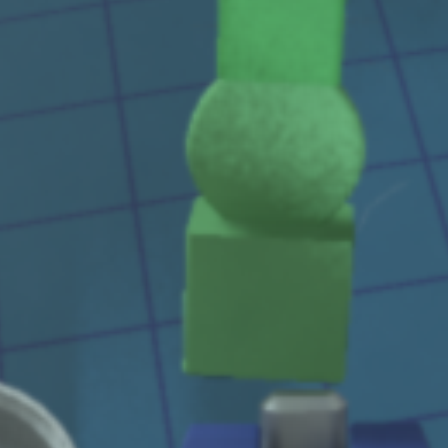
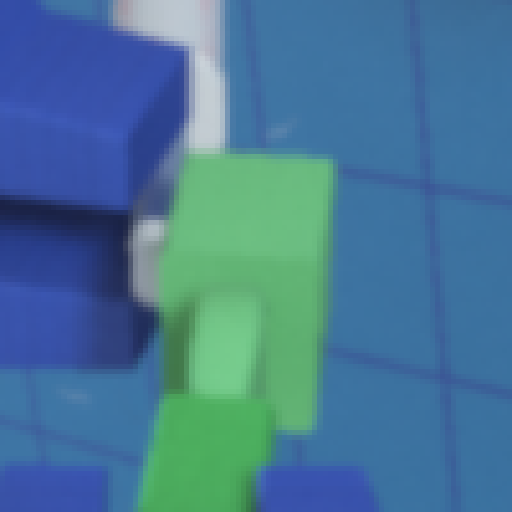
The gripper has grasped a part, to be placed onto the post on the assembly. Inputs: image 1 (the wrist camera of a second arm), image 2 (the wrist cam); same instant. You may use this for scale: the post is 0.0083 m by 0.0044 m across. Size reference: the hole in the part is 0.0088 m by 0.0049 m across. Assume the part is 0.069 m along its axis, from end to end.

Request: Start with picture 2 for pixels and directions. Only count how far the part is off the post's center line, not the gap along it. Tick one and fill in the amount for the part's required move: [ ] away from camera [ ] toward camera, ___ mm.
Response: Away from camera, 3.7 mm
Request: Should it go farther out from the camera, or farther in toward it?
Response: Farther out from the camera, 3.7 mm.
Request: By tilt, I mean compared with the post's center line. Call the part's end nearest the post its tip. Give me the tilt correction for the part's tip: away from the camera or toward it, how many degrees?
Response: Away from the camera, 3.9°
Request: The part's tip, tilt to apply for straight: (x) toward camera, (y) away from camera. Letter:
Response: y
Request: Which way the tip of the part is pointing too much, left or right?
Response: It points too much to the right.
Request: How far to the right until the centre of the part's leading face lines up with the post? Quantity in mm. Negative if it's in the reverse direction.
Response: -7.7
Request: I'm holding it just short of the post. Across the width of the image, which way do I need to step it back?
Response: To the left.
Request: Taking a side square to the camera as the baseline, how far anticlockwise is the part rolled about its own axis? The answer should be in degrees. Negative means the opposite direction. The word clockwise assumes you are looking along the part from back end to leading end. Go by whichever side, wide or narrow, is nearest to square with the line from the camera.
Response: +7.5
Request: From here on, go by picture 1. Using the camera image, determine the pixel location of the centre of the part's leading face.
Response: [266, 357]
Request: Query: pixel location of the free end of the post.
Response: [304, 392]
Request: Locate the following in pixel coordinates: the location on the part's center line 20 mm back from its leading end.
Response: [275, 161]
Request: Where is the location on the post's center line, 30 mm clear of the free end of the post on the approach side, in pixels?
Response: [298, 72]
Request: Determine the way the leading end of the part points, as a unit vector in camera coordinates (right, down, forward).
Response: [-0.05, 0.91, 0.41]
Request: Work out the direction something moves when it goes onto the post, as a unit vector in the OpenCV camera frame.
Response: [0.02, 0.95, 0.30]
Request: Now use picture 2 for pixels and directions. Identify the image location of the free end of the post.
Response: [159, 271]
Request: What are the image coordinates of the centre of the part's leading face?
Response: [258, 237]
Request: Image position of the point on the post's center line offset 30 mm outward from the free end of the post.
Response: [152, 488]
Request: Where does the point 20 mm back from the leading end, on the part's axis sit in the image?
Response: [230, 388]
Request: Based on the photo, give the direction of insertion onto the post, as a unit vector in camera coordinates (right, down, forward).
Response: [-0.02, -0.56, 0.83]
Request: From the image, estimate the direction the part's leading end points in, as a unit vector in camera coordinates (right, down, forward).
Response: [0.09, -0.61, 0.78]
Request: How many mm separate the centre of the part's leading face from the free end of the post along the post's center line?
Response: 1.2 mm
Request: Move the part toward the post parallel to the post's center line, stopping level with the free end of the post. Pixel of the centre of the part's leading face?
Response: [257, 229]
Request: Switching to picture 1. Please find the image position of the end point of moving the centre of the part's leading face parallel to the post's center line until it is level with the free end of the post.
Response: [266, 369]
